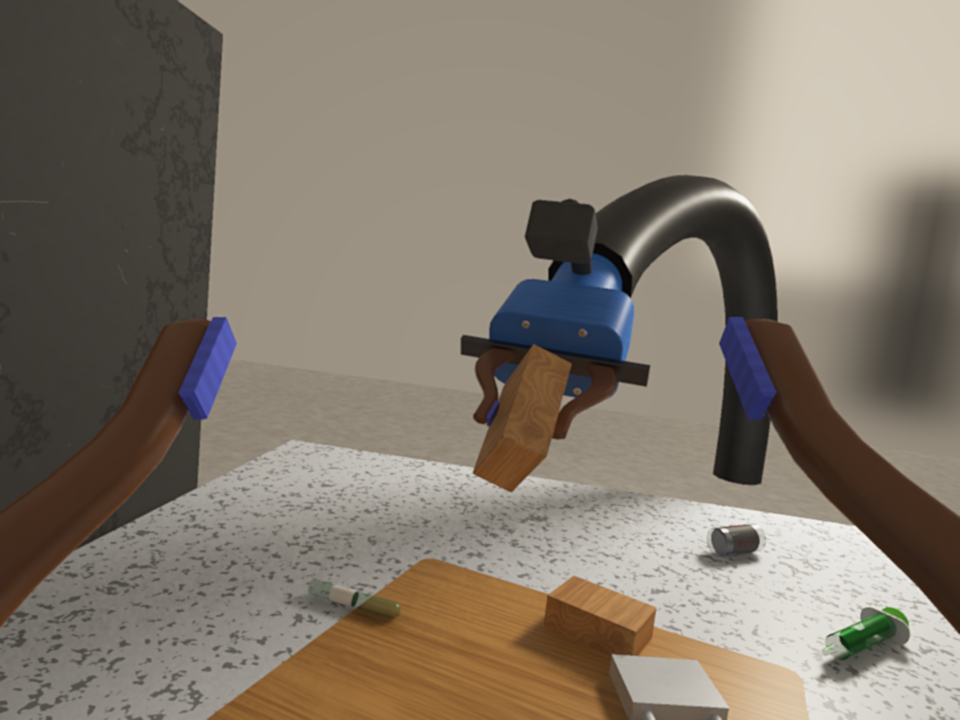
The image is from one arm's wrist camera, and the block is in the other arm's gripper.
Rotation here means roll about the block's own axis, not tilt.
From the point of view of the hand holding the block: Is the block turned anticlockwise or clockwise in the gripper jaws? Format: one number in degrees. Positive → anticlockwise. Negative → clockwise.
27.3
